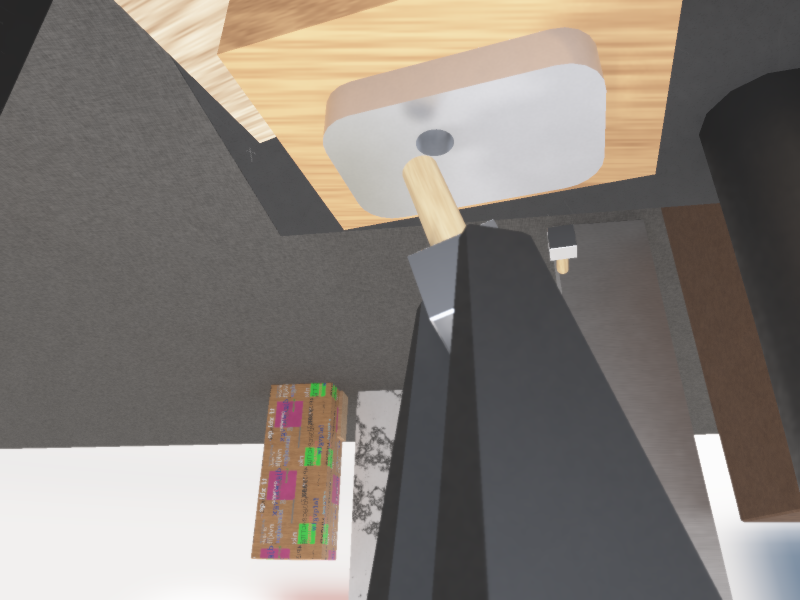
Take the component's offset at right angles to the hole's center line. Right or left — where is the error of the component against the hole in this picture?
Left
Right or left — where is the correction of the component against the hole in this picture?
Right
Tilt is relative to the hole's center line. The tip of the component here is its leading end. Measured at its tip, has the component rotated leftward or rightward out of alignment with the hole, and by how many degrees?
Leftward, 15.6°
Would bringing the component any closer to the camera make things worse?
Yes
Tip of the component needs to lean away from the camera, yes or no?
No
